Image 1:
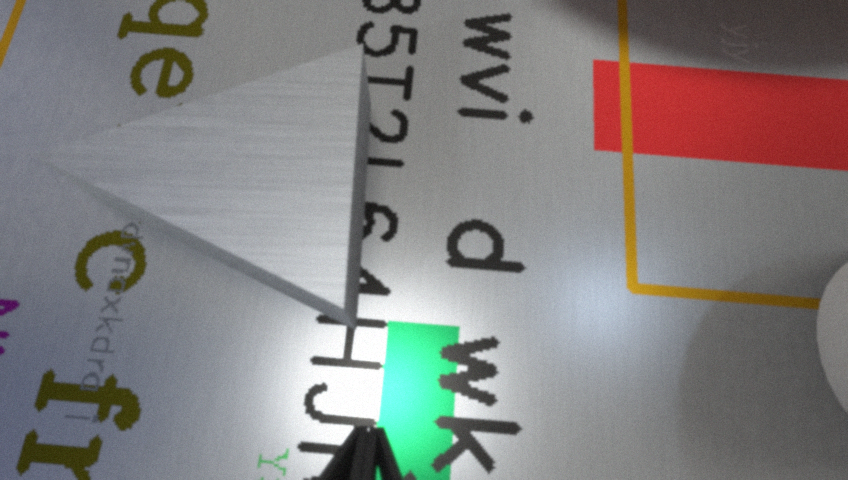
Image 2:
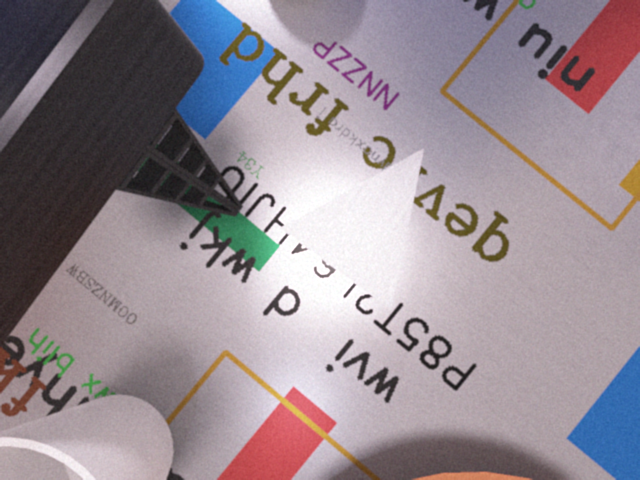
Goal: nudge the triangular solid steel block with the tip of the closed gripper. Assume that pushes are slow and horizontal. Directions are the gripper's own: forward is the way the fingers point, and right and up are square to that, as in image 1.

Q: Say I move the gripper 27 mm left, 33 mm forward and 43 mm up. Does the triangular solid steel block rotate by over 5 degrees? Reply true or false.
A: true

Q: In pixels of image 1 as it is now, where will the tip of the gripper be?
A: (272, 214)

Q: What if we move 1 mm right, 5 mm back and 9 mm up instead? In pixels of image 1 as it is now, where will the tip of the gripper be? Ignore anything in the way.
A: (371, 421)

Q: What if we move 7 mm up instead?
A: (369, 415)
